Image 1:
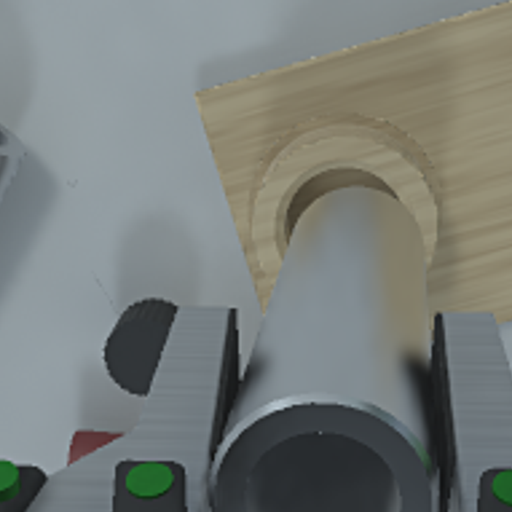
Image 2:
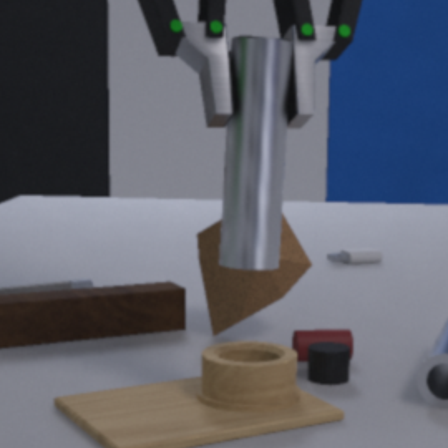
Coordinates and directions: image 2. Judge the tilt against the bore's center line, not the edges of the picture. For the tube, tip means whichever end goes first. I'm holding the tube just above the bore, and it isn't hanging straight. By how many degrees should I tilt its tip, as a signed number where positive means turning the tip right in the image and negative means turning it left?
2.4°

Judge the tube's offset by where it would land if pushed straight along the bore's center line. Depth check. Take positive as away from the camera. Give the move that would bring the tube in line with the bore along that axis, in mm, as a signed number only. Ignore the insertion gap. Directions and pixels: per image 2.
+5.5

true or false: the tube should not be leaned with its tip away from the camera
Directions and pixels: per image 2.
false
